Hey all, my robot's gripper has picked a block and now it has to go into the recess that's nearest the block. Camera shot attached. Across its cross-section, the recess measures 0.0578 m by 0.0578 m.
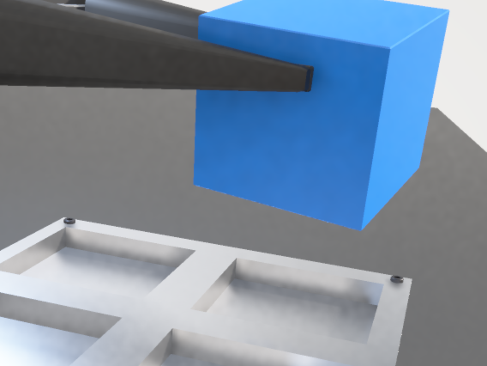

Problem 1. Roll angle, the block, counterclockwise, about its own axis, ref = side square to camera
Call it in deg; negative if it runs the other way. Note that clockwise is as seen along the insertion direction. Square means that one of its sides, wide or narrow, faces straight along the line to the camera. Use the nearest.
-21
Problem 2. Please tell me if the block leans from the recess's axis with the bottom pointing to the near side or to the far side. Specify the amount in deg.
11° to the far side
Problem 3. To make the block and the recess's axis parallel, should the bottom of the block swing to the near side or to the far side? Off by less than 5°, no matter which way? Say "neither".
Near side
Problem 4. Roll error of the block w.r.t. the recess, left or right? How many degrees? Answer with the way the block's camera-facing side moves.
12° left
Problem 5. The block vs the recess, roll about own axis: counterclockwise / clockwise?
Clockwise
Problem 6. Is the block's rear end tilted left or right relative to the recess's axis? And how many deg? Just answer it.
1° left
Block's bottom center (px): (310, 176)
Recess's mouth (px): (293, 295)
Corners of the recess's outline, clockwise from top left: (236, 257), (384, 284), (366, 344), (190, 309)
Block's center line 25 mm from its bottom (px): (318, 102)
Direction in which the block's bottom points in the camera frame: [-0.04, 0.85, 0.53]
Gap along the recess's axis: 43.0 mm
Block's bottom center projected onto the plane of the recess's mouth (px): (294, 297)
